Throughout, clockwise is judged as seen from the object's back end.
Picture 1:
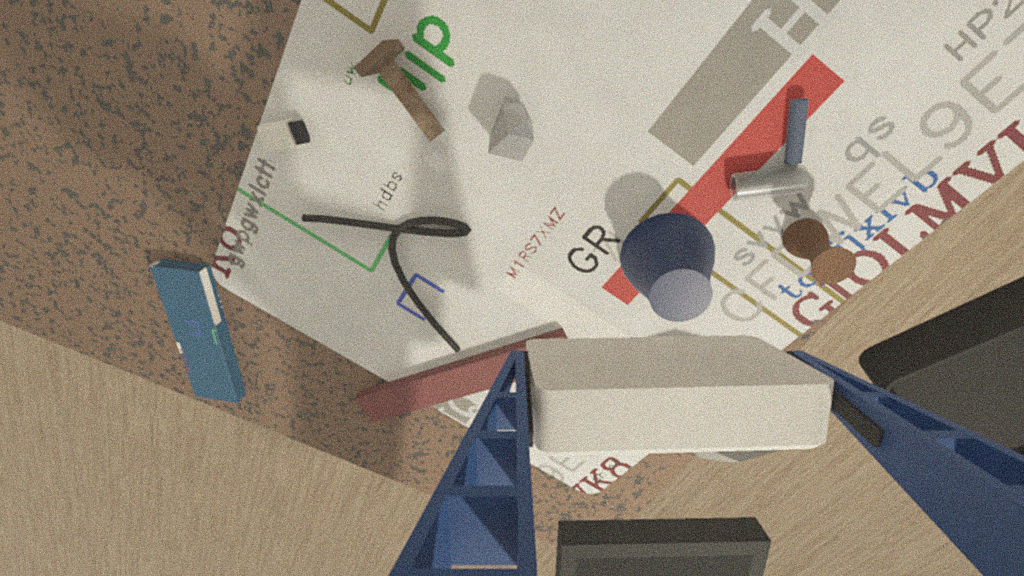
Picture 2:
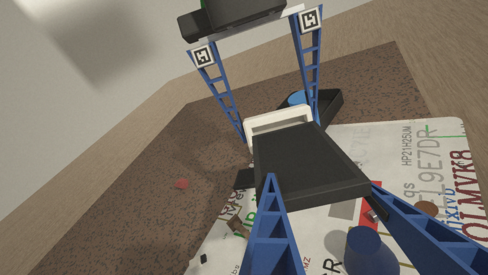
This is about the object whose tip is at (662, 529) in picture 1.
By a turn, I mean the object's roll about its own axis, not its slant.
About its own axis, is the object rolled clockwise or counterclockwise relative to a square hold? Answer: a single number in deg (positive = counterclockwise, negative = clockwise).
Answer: 16

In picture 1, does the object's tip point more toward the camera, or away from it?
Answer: Toward

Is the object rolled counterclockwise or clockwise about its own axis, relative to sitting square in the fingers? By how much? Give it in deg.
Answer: Counterclockwise, 16°
